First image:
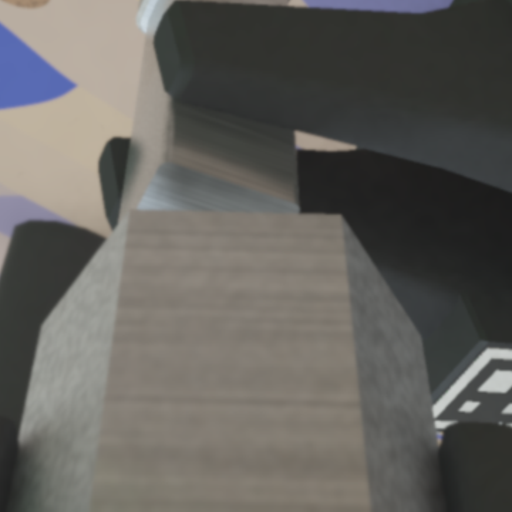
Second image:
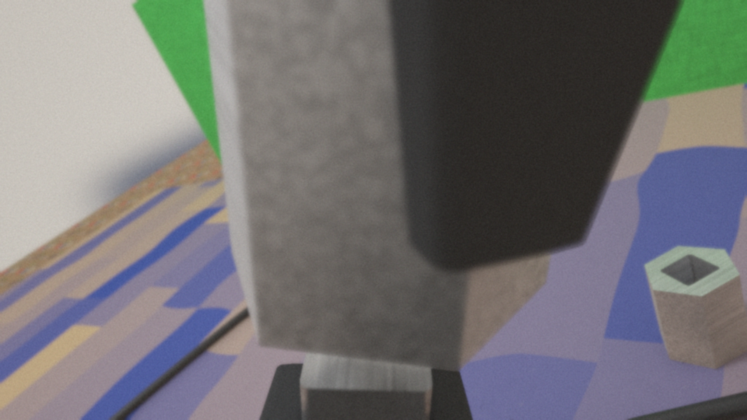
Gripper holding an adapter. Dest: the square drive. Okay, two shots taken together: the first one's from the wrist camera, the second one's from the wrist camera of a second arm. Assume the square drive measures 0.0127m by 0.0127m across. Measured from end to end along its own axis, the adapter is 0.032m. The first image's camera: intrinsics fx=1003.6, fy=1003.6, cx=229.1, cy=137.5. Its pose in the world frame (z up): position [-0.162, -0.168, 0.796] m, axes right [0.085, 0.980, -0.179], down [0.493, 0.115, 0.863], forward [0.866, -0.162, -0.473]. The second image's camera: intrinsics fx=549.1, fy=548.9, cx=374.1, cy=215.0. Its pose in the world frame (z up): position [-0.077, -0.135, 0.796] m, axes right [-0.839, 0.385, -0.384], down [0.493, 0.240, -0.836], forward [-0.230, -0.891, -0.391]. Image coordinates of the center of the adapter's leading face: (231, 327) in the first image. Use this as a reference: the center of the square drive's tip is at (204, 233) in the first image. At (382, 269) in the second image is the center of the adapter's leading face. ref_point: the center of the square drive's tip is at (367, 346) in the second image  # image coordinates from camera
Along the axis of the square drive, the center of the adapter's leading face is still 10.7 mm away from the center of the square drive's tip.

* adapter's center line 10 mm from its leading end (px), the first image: (229, 439)
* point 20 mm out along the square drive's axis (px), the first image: (194, 433)
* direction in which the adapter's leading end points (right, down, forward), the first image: [0.02, -0.64, 0.77]
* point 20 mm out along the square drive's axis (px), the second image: (370, 167)
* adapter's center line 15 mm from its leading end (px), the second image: (387, 111)
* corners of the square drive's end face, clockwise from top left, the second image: (314, 308), (424, 311), (432, 391), (298, 387)
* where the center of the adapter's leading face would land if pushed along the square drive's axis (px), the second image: (380, 359)
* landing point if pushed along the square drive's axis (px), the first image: (233, 230)
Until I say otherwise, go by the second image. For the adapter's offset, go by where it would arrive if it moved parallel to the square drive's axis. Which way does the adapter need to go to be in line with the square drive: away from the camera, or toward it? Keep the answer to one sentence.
It needs to go away from the camera.
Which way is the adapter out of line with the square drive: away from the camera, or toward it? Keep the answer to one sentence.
It is out of line toward the camera.
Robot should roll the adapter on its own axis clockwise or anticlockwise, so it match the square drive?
clockwise
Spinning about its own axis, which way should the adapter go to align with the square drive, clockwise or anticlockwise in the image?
It should go clockwise.
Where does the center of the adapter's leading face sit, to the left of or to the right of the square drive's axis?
right
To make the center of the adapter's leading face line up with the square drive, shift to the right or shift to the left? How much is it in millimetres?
left, 1.3 mm
